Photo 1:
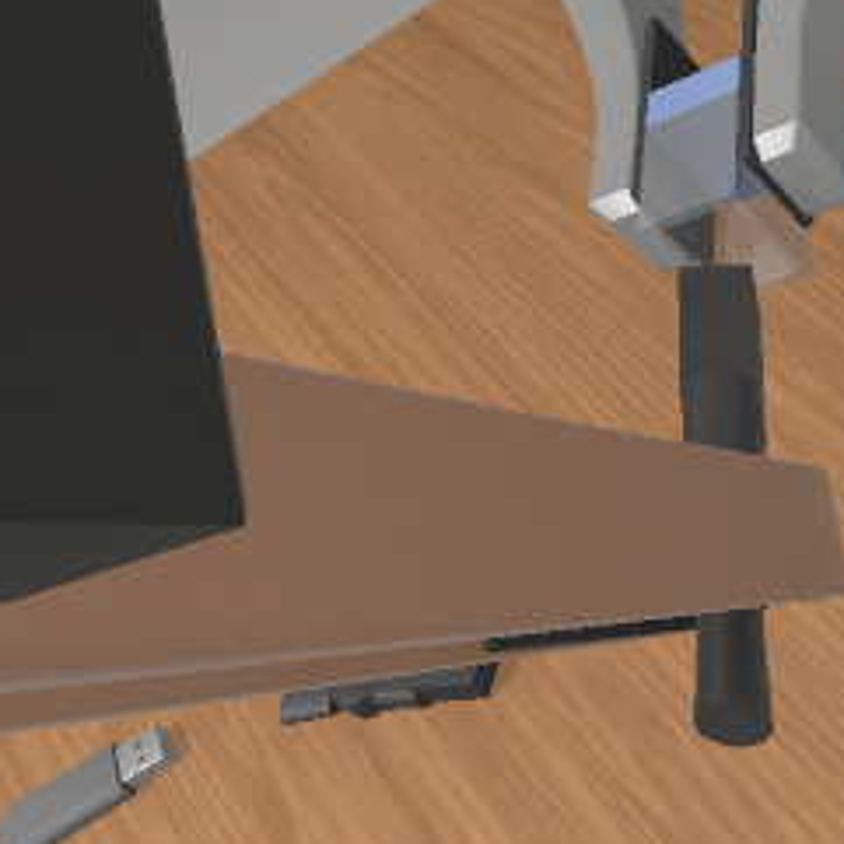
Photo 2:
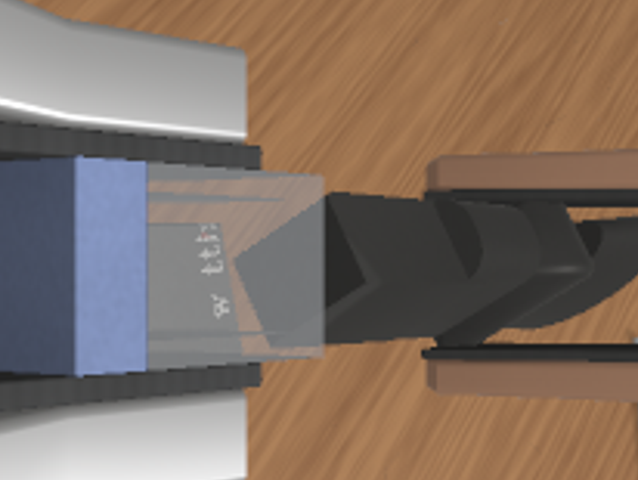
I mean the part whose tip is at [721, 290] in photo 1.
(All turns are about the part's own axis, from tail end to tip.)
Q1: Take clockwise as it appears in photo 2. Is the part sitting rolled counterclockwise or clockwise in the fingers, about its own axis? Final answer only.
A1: counterclockwise

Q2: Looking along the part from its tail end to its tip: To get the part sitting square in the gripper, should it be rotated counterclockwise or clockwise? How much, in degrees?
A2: counterclockwise, 28.9 degrees
